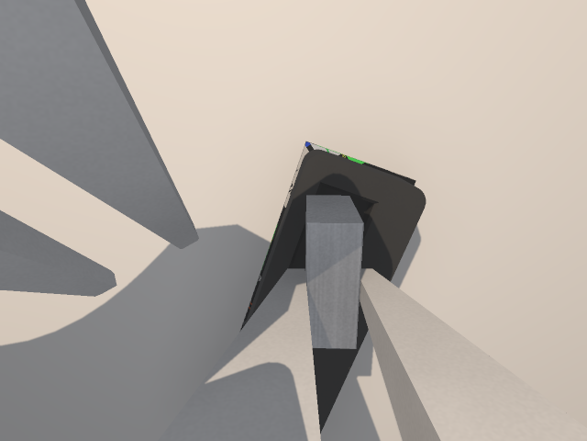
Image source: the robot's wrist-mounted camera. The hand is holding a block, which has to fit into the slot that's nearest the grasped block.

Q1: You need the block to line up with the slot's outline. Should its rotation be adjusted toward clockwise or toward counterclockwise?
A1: It should be adjusted toward clockwise.
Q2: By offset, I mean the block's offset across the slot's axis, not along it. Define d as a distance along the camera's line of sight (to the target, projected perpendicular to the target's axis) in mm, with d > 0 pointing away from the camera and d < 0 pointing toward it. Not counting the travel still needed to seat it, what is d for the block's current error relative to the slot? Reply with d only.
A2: -1.8
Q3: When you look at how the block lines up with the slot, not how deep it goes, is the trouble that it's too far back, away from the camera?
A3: No
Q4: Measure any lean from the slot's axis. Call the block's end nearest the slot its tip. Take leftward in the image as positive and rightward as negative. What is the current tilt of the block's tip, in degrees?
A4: -2°
